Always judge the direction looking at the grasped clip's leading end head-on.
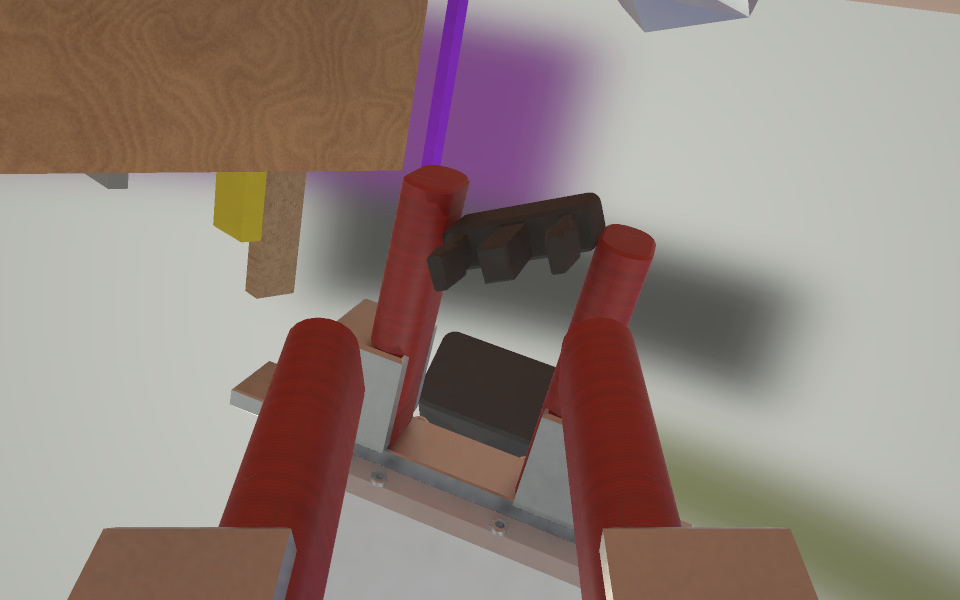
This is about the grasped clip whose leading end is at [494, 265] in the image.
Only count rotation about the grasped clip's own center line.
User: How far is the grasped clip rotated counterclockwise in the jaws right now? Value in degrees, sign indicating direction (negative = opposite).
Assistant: 28.3
